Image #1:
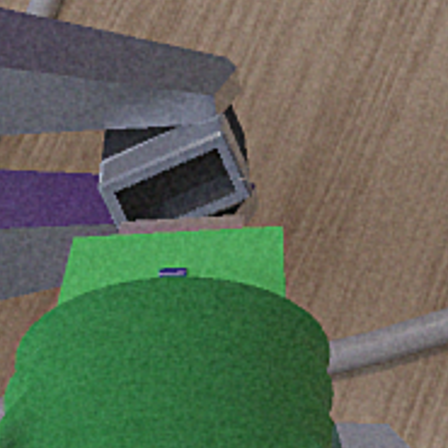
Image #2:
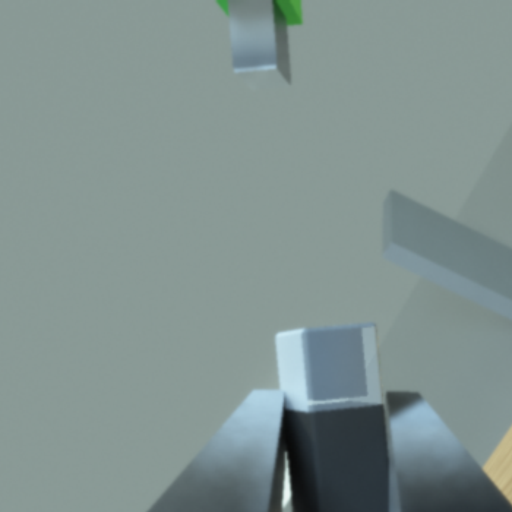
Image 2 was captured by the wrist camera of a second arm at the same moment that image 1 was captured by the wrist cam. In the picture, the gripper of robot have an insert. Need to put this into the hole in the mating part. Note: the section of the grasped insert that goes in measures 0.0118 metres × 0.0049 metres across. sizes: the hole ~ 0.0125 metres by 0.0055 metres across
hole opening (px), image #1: (175, 192)
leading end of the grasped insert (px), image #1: (184, 241)
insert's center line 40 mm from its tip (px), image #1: (165, 426)
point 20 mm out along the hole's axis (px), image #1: (175, 252)
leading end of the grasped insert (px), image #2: (263, 79)
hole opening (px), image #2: (323, 328)
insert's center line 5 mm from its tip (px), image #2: (260, 35)
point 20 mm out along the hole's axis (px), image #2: (307, 152)
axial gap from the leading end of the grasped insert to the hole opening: 29 mm
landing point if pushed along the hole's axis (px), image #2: (287, 331)
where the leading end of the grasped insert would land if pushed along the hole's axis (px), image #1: (182, 153)
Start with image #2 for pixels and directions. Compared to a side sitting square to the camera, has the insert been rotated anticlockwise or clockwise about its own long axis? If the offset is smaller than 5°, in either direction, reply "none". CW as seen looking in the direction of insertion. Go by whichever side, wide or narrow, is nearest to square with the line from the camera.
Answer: clockwise
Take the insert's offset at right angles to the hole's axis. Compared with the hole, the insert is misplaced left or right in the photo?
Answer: Left
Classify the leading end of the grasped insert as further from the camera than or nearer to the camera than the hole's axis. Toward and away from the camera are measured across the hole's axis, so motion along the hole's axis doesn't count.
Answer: further
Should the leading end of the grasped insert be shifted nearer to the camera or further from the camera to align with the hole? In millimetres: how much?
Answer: nearer, 2 mm
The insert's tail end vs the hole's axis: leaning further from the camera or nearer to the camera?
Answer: nearer
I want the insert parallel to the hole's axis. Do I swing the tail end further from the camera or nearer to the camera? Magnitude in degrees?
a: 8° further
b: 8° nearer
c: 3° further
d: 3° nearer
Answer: c
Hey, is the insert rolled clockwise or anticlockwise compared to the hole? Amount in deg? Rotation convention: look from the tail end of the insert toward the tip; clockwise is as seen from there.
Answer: clockwise, 20°
